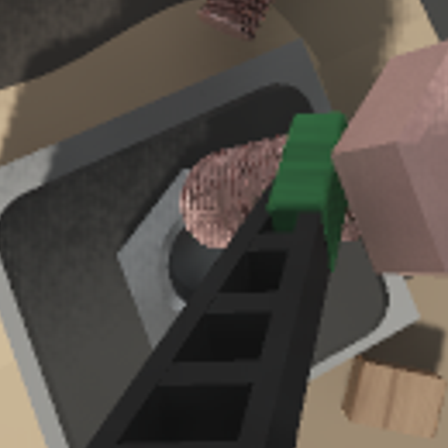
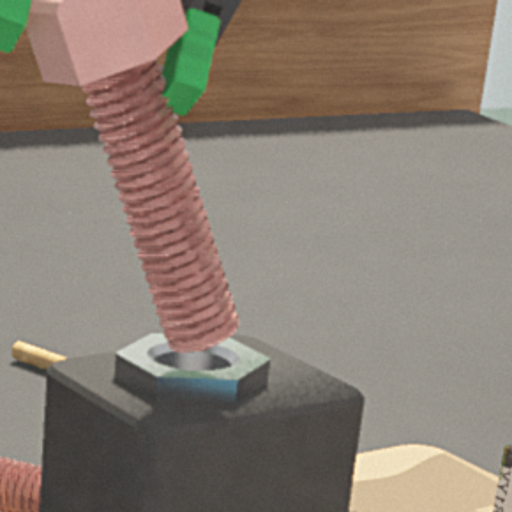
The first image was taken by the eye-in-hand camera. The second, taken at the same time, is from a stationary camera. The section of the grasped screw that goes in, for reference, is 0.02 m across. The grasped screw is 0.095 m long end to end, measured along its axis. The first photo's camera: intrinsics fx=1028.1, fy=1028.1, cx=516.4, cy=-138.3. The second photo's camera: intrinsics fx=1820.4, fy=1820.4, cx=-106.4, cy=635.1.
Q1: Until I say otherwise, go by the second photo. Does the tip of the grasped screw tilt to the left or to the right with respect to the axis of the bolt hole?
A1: Right
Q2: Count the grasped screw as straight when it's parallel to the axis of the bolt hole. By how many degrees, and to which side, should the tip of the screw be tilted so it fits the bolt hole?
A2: 21° to the left
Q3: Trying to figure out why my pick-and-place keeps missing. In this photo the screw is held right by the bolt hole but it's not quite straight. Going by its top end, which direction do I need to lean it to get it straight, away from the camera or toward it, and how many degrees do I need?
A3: Away from the camera, 7°
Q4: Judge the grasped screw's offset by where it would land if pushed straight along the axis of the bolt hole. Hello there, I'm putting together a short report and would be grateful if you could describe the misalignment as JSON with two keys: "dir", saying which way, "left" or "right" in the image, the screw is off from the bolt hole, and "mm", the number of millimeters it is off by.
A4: {"dir": "right", "mm": 2.3}
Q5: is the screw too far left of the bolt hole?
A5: no
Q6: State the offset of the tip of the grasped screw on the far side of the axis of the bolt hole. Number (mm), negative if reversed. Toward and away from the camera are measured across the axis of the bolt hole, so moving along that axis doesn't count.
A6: -12.0
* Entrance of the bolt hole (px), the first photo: (219, 260)
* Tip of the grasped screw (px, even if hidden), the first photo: (224, 199)
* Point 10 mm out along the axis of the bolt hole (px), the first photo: (220, 262)
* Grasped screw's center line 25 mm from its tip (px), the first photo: (280, 190)
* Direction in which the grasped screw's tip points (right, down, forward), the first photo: [-0.63, 0.30, 0.72]
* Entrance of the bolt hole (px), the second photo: (193, 355)
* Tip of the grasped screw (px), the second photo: (203, 335)
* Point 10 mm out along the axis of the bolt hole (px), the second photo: (196, 319)
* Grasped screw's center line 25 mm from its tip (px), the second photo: (176, 247)
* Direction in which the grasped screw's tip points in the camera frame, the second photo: [0.36, 0.80, 0.47]
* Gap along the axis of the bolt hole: 9.7 mm
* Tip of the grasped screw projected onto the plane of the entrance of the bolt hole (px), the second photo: (200, 370)
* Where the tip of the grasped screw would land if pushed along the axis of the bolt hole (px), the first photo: (223, 199)
